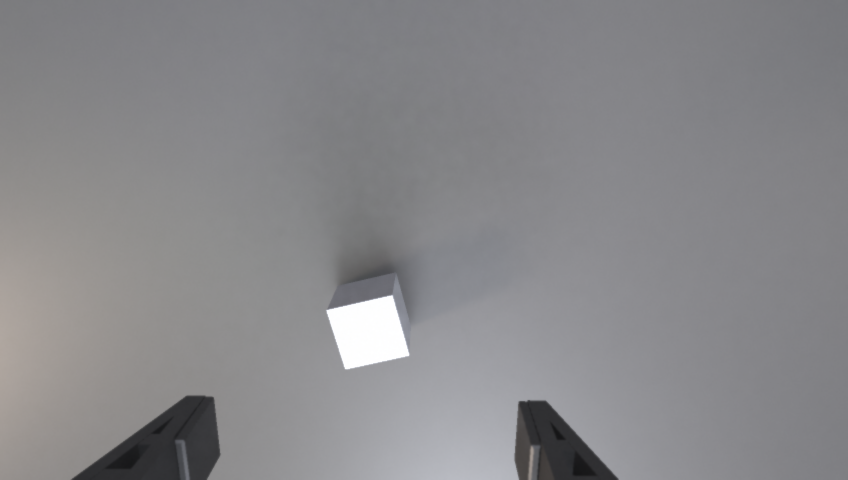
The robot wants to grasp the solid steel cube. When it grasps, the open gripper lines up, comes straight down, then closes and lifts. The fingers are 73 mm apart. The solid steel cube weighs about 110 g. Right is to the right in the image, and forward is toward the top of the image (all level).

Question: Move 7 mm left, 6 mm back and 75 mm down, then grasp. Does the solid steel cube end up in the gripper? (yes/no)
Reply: yes

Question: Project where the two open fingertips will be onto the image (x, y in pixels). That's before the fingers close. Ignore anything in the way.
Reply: (275, 320) and (465, 322)

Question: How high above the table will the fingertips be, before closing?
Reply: 15 mm

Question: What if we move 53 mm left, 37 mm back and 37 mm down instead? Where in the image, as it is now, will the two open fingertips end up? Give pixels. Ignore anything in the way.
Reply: (111, 450) and (331, 453)

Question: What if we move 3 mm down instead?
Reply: (222, 417) and (513, 421)

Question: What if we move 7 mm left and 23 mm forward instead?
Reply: (179, 342) and (492, 346)

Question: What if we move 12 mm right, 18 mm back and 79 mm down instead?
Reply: (329, 342) and (513, 344)
